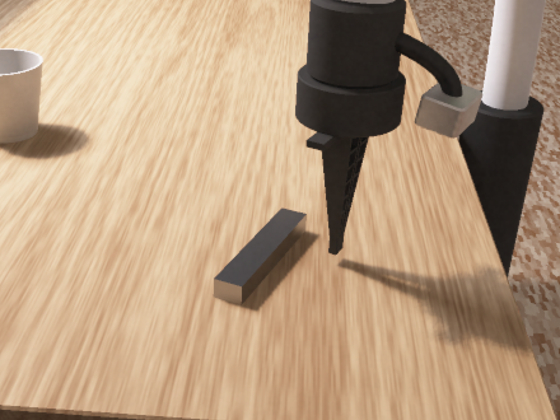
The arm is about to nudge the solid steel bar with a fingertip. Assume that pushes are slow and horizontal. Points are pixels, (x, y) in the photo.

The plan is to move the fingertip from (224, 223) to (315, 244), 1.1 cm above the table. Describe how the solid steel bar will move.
It slides, and turns clockwise by about 40° (seen from above).
